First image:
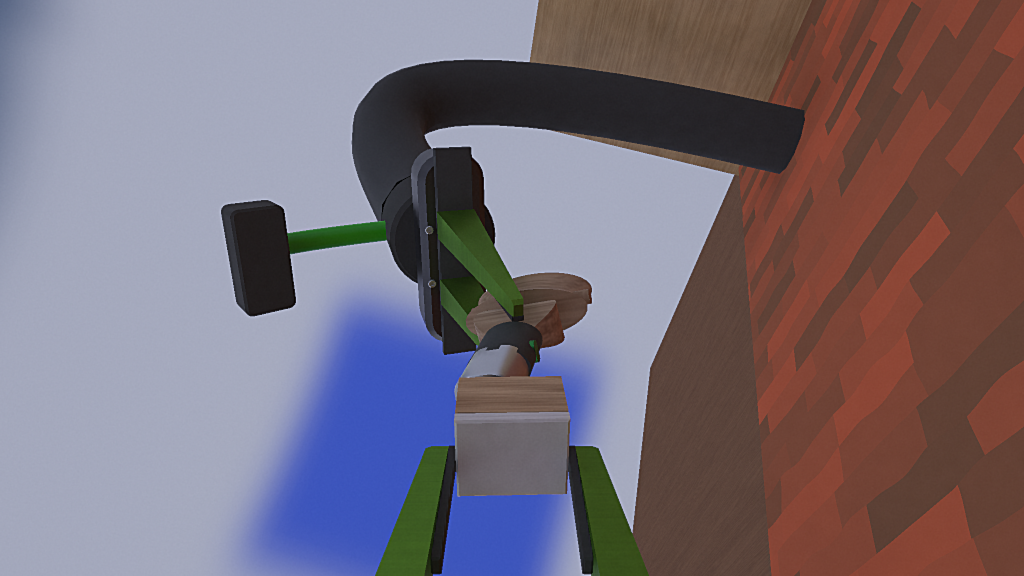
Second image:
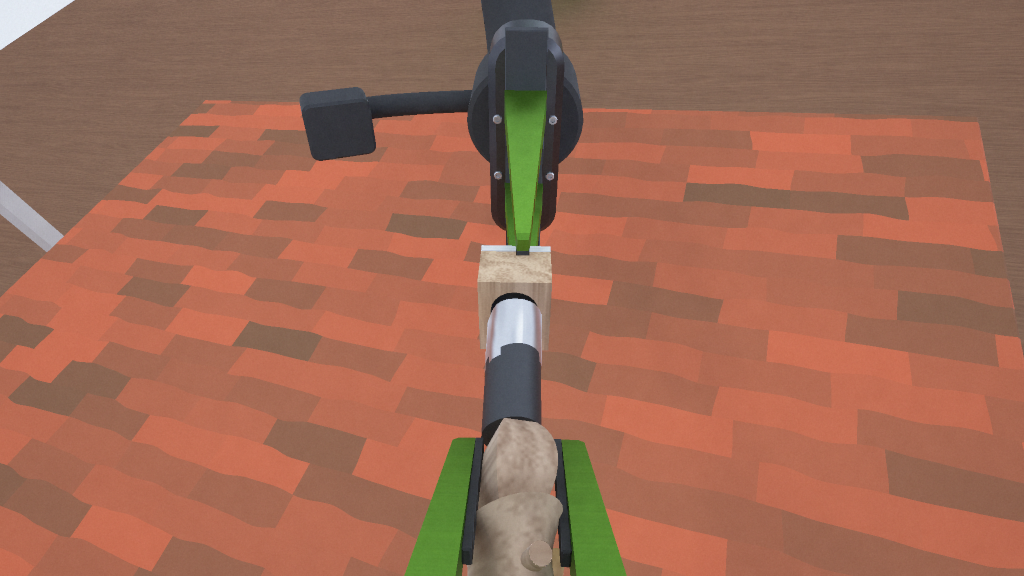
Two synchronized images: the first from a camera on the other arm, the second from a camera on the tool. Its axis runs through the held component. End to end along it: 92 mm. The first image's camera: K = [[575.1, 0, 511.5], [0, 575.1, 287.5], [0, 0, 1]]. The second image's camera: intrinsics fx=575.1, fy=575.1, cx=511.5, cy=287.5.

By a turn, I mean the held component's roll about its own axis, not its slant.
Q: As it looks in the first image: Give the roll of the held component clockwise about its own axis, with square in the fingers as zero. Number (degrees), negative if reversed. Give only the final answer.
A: -15
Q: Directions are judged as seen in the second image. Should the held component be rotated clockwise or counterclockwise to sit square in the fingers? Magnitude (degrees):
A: counterclockwise, 15°
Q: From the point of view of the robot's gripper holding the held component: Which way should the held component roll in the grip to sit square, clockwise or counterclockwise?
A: counterclockwise
